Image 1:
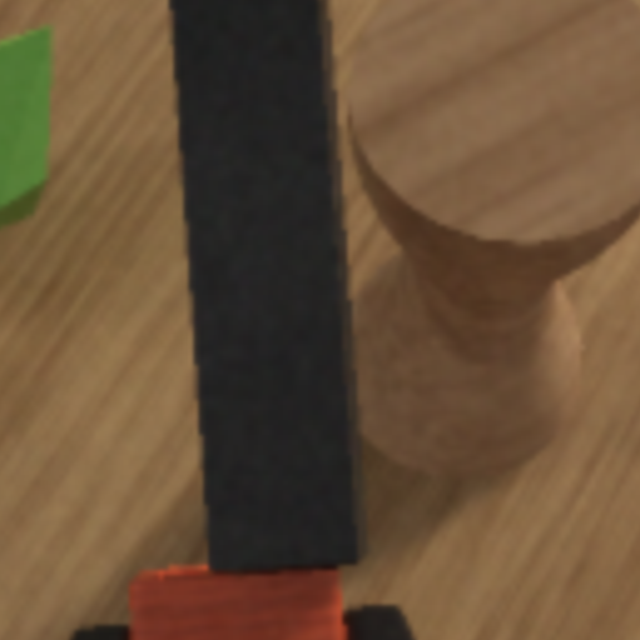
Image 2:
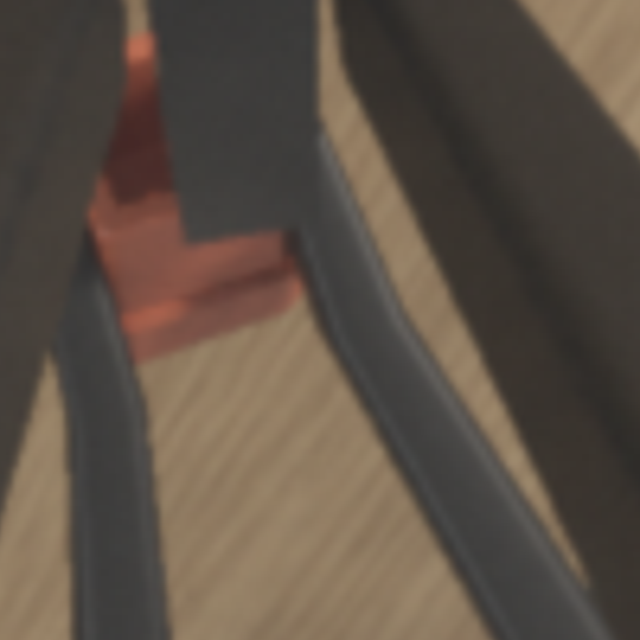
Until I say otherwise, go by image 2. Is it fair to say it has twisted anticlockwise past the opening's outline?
No
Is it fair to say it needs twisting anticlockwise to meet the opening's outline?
Yes
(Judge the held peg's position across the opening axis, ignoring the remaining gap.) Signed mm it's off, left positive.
-7 mm
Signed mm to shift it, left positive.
7 mm
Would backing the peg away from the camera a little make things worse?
No
